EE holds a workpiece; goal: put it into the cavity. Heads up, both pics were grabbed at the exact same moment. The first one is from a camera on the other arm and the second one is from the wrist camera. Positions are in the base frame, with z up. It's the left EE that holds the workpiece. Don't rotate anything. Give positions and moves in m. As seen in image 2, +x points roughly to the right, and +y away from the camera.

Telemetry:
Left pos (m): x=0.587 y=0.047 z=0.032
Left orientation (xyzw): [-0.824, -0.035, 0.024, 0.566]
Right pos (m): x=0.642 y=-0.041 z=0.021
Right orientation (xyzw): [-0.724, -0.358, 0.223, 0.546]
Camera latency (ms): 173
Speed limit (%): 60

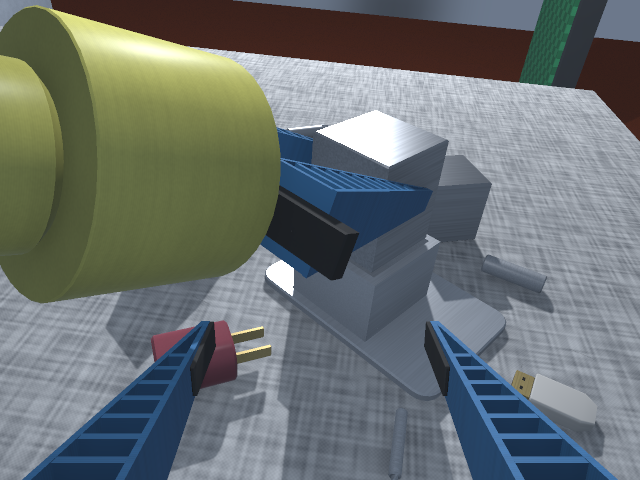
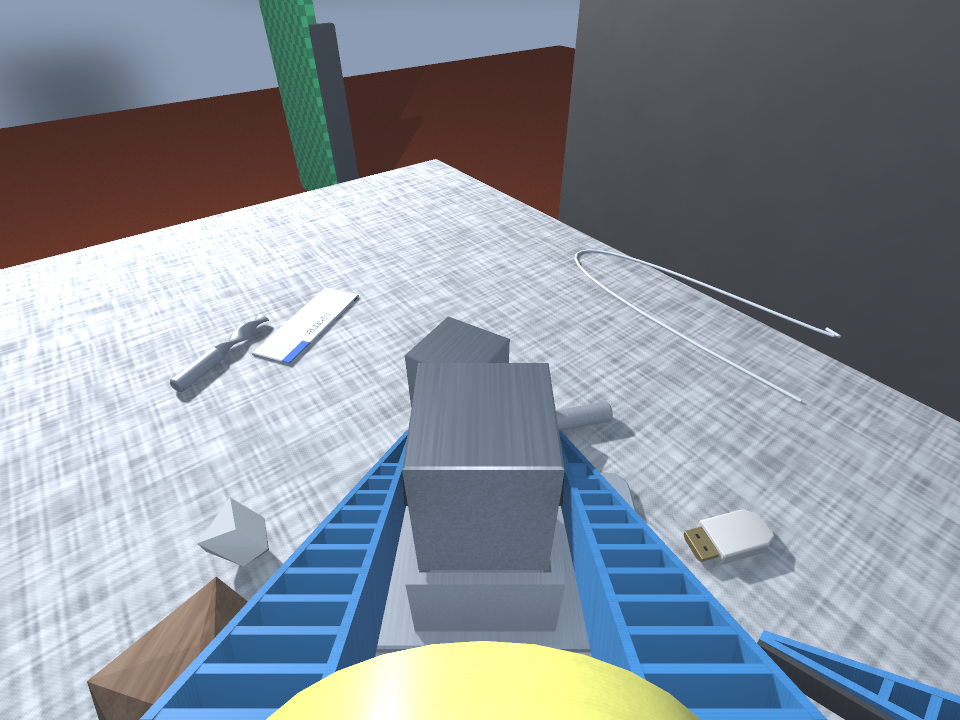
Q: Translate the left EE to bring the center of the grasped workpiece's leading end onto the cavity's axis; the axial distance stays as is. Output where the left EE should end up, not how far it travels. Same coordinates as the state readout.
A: x=0.588 y=0.048 z=0.032

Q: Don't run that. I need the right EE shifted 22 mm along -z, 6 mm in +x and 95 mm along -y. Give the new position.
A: x=0.648 y=-0.136 z=-0.001

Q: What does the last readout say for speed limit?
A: 60%
